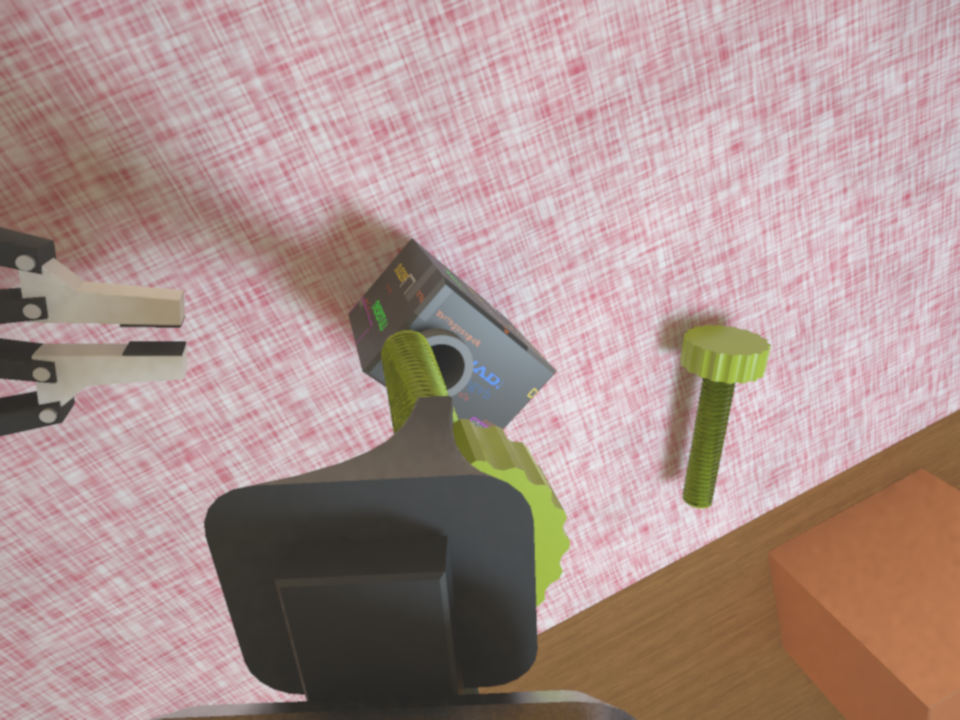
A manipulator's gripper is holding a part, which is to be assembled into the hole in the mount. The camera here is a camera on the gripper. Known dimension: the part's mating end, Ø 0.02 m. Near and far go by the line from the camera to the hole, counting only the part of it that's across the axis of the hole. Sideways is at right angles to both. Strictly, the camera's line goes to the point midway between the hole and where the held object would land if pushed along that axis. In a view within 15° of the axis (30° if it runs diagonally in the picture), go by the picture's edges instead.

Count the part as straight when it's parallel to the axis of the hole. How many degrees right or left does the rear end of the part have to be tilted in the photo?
3° right.
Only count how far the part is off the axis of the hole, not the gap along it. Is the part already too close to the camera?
Yes
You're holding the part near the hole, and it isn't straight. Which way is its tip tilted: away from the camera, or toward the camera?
away
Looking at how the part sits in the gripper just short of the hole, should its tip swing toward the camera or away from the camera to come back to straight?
Its tip should swing 3° toward the camera.
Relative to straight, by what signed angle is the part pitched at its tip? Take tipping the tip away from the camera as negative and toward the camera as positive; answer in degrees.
-3°
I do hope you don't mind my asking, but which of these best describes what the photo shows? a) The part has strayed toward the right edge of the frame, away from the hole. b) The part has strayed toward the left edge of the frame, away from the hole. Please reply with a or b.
b
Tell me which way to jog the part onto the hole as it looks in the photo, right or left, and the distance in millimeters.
Right, 9.0 millimeters
